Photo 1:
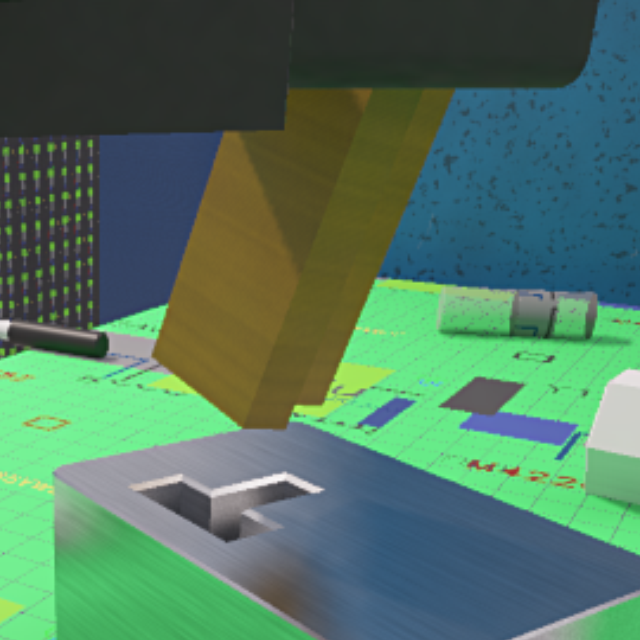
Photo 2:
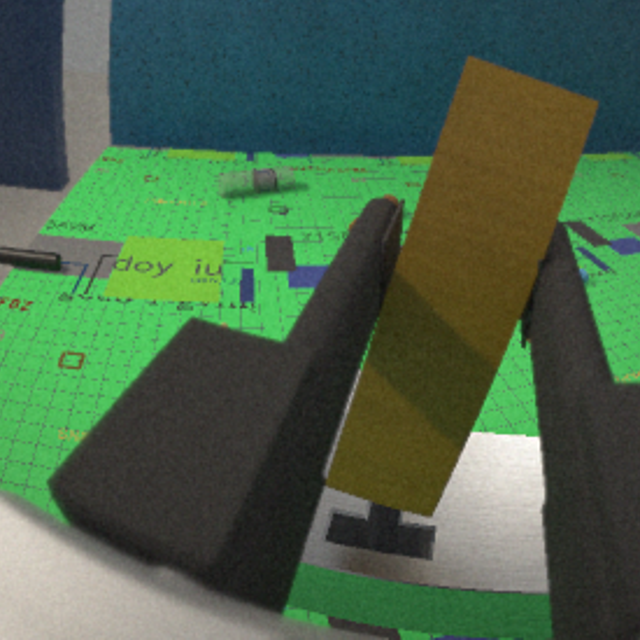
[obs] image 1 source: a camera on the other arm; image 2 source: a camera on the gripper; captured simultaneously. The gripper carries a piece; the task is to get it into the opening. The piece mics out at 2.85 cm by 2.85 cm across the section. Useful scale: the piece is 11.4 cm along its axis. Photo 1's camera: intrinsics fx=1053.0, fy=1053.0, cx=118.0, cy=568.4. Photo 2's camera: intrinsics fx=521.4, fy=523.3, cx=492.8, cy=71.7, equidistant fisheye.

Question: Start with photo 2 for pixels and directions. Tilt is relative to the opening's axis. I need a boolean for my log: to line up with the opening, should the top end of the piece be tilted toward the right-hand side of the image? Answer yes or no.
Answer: no
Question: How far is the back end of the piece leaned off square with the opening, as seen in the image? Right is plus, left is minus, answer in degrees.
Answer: 14°
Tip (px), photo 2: (384, 471)
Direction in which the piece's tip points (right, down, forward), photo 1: [-0.29, 0.83, 0.48]
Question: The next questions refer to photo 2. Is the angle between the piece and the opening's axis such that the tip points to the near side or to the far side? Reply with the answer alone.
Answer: Near side
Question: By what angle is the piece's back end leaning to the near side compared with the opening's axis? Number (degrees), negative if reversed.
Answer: -9
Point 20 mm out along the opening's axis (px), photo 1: (248, 394)
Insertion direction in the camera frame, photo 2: [-0.13, 0.98, 0.13]
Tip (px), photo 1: (253, 394)
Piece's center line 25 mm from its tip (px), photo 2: (409, 407)
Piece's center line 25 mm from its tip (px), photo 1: (304, 261)
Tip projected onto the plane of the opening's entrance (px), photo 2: (384, 507)
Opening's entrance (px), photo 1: (241, 496)
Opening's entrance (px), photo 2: (384, 511)
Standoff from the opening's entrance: 20 mm
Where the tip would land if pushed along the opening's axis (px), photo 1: (247, 494)
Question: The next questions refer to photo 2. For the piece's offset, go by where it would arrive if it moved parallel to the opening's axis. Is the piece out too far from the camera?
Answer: Yes
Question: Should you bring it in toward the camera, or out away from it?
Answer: In toward the camera
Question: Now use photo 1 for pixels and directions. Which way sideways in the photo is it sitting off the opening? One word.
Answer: right
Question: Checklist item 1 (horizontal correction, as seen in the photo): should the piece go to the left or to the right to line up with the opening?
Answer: Left
